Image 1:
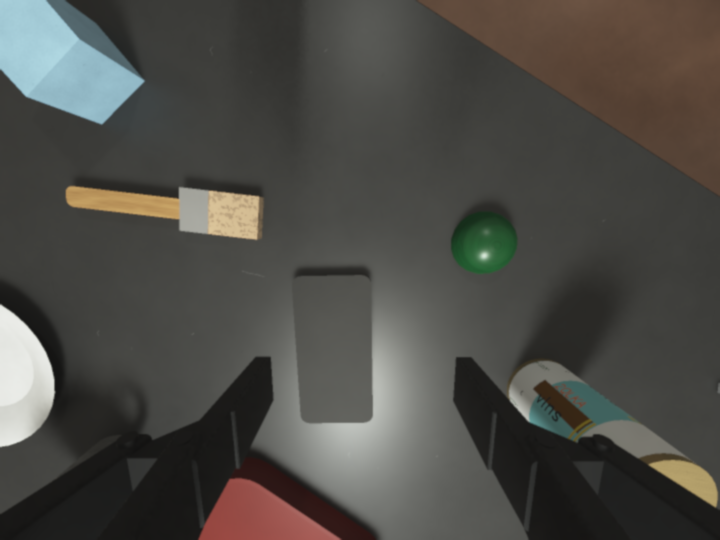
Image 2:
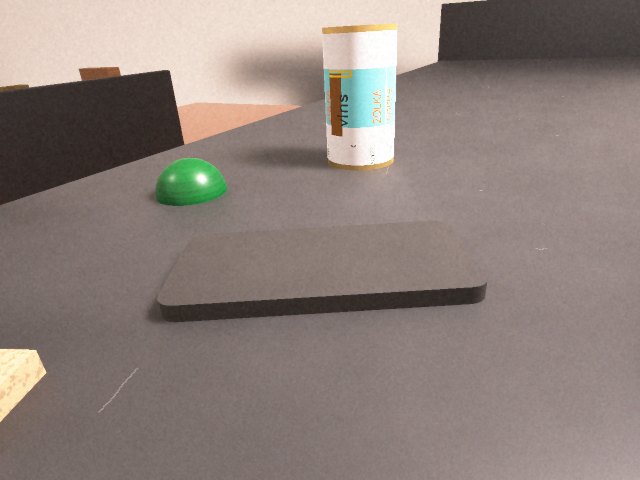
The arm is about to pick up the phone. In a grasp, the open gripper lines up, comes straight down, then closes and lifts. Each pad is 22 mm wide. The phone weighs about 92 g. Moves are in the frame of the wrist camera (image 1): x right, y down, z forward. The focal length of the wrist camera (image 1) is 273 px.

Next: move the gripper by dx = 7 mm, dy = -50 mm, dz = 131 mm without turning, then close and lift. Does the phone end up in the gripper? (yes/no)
no

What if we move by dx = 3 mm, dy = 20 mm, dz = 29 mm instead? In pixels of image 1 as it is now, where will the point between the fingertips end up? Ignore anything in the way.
(367, 392)

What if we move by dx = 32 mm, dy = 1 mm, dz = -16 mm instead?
(442, 397)

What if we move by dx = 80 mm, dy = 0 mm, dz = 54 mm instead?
(484, 346)

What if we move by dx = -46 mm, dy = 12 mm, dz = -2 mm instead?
(260, 407)

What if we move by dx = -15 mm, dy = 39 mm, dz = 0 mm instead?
(330, 464)

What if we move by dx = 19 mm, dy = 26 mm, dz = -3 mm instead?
(406, 439)

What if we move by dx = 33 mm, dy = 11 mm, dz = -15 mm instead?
(447, 421)

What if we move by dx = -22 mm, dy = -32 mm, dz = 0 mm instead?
(315, 309)
